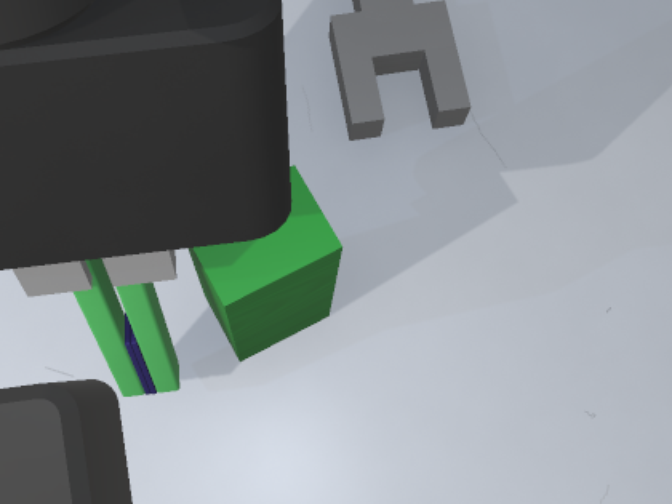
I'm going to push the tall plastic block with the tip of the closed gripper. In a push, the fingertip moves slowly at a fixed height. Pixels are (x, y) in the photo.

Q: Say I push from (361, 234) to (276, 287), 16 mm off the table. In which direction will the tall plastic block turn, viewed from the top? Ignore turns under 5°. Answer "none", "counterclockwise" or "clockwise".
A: none
